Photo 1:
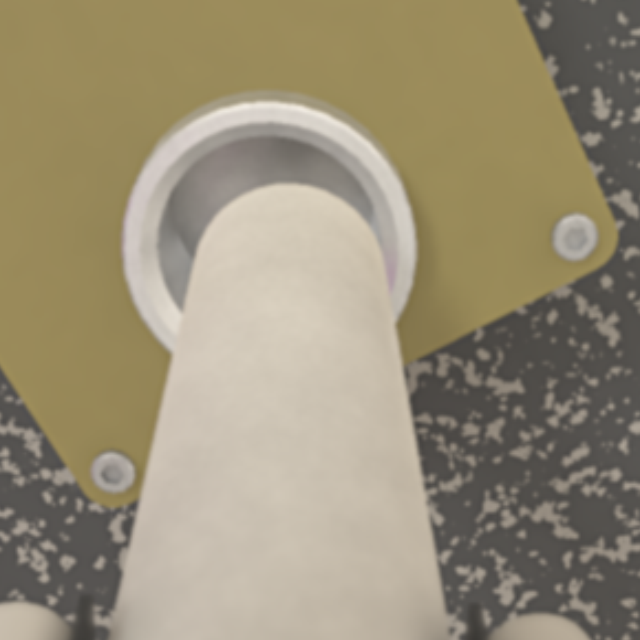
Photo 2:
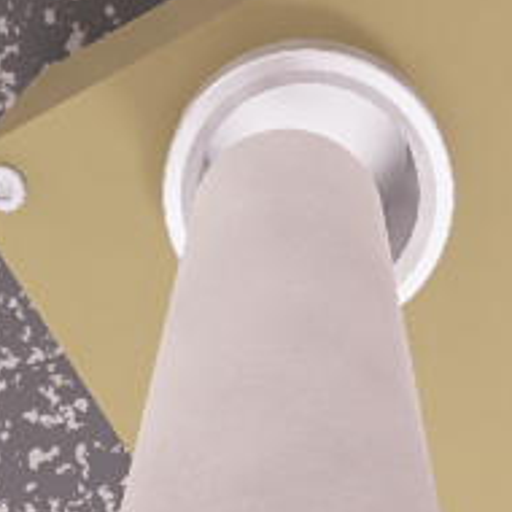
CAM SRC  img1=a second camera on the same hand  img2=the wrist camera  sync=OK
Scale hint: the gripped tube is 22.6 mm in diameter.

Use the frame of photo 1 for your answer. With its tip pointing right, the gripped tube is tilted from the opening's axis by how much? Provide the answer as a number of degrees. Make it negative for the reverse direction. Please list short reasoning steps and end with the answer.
Tip at [289, 280]
50 mm back along its center line: [285, 442]
If it were straight, that would be at [285, 442]
The difference has a component of 0.0 px left
At about 11.31 px/mm, that's 0.0 / 11.31 = 0.0 mm
Its back end leans asin(0.0 / 50) = 0° that way
Answer: 0
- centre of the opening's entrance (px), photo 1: [269, 254]
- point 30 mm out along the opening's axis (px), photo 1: [264, 331]
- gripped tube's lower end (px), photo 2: [288, 224]
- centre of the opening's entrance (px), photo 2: [308, 201]
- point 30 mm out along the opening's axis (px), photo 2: [310, 274]
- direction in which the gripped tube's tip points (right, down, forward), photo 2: [-0.03, -0.46, 0.89]
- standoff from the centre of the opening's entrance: 10.9 mm
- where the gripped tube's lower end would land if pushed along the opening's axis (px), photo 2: [288, 201]
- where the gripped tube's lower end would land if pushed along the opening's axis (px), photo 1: [290, 255]
